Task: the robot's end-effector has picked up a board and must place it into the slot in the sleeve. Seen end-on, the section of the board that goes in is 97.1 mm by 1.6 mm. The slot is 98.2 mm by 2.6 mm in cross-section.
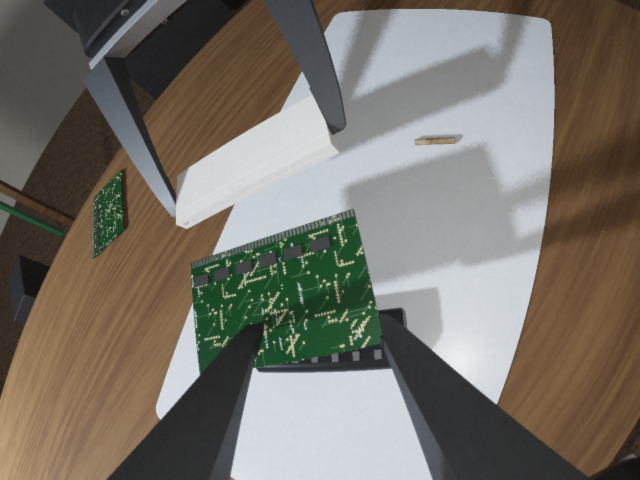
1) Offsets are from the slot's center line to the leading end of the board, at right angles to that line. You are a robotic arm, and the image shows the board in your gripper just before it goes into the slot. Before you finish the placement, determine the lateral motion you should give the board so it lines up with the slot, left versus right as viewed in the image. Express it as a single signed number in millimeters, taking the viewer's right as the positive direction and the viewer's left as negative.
-6 mm
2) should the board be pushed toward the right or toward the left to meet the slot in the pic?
toward the left
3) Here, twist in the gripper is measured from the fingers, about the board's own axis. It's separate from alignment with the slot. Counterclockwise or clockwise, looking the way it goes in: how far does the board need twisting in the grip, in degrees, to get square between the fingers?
clockwise, 20 degrees
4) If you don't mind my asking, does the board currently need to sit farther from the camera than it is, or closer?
closer
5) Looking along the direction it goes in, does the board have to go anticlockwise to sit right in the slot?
Yes
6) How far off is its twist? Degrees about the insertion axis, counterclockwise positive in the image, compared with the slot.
-8
